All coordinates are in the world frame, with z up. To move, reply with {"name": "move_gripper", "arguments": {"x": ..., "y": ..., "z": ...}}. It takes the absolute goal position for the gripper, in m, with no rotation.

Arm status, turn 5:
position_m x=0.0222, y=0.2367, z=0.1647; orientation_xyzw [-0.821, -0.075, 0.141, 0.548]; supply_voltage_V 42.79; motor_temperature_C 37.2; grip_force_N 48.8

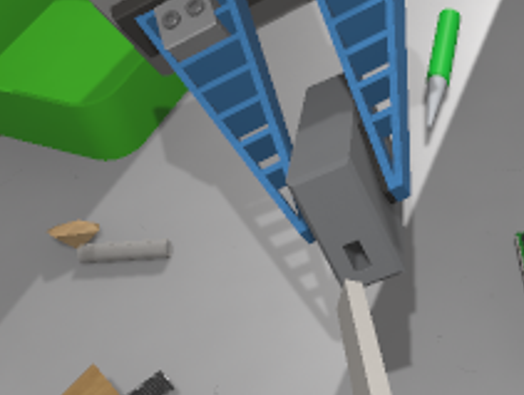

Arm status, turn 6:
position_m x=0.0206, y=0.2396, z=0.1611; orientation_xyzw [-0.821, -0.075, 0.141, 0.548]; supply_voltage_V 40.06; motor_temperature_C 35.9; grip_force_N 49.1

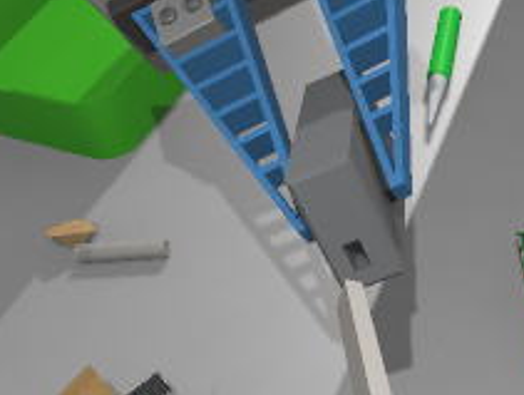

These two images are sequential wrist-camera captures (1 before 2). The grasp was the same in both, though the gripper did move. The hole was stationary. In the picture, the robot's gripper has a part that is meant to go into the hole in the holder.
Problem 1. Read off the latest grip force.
49.1 N
